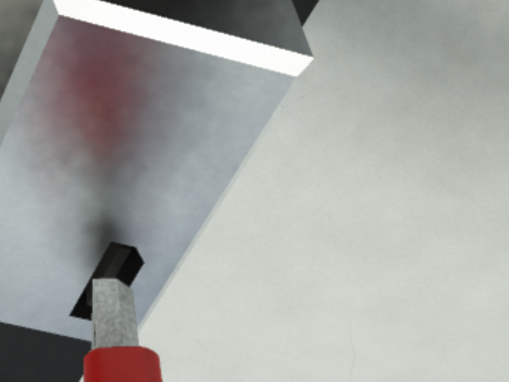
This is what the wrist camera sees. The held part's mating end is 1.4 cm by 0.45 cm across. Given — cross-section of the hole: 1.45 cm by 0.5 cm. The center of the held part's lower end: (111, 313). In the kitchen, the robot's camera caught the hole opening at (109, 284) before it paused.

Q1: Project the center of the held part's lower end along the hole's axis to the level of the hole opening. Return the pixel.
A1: (109, 285)
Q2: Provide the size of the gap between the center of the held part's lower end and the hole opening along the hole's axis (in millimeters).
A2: 3.6 mm
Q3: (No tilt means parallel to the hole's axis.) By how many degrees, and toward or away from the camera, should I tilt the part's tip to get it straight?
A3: 3 degrees, away from the camera.
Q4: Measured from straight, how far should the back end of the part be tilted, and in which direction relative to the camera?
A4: 3°, toward the camera
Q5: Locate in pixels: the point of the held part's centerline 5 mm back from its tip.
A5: (115, 356)
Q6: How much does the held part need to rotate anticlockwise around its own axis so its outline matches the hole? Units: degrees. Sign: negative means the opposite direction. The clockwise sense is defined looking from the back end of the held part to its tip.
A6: -20
